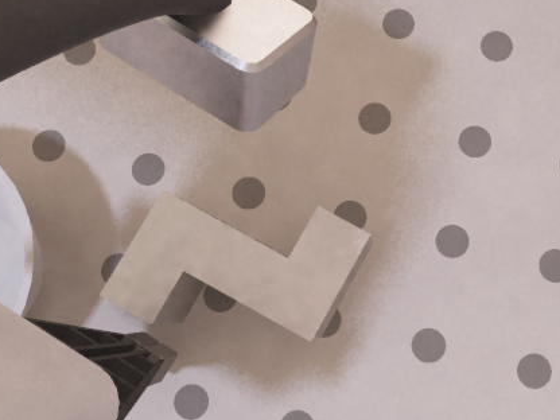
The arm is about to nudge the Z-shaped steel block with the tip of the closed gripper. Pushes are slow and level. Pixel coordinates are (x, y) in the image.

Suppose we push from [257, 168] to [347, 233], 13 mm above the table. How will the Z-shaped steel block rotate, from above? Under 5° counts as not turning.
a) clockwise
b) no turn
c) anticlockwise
a
